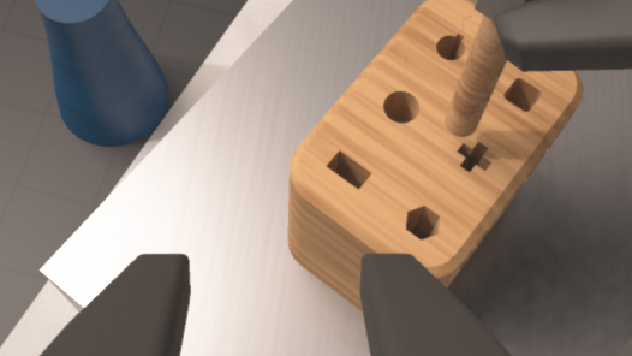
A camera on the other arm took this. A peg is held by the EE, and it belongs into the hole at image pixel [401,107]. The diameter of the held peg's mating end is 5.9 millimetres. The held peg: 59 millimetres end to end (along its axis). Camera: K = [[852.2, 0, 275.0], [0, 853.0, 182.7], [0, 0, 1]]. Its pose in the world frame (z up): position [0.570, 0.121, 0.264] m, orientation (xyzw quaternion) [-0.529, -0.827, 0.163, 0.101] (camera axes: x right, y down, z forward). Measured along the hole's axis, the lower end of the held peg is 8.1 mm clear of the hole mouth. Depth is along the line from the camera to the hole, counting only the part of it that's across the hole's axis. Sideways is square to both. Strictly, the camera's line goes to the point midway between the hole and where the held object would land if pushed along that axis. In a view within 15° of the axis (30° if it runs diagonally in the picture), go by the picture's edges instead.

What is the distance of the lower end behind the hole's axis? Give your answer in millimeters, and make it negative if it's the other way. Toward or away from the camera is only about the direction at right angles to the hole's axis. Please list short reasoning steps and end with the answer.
Lower end at (460, 122), hole at (401, 107)
Gap along the axis ≈ 8.1 mm
Pushed straight in, it lands at (452, 141)
Its miss has a component of 16.2 px toward the viewer
Scale that way ≈ 4.67 px/mm
Offset = 16.2 / 4.67 = 3.5 mm
=> -3.5
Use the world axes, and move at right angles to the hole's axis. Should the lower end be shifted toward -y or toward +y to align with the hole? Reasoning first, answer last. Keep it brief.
Move to the right ≈ -11.3 mm, along [-0.06, 1.00, 0.00]
Move away from the viewer ≈ 3.5 mm, along [-1.00, -0.06, 0.00]
y: -11.3 × 1.0 + 3.5 × -0.06 = -11.5 mm
=> -y
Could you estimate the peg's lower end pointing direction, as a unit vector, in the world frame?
[0.06, 0.01, -1.00]
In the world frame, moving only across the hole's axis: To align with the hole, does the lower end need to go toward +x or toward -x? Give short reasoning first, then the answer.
Move to the right ≈ -11.3 mm, along [-0.06, 1.00, 0.00]
Move away from the viewer ≈ 3.5 mm, along [-1.00, -0.06, 0.00]
x: -11.3 × -0.06 + 3.5 × -1.0 = -2.8 mm
=> -x
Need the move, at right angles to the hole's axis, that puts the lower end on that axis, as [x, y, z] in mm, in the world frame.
[-2.8, -11.5, 0.0]
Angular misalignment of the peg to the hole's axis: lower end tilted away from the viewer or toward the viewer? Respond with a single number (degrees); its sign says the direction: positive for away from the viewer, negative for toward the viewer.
-3
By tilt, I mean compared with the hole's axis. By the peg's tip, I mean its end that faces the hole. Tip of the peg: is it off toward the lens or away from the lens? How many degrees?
Toward the lens, 3°
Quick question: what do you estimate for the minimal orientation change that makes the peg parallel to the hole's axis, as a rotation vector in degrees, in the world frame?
[-1, 3, 0]
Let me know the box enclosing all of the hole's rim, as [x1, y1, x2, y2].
[383, 91, 419, 123]
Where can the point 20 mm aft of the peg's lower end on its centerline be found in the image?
(486, 60)
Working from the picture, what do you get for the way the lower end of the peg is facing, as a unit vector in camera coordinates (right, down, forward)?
[-0.01, 0.43, 0.90]
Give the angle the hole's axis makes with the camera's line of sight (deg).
28
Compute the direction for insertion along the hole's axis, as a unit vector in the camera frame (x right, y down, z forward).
[0.01, 0.38, 0.93]
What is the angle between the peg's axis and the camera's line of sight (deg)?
32
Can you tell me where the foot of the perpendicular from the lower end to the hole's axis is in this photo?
(407, 86)
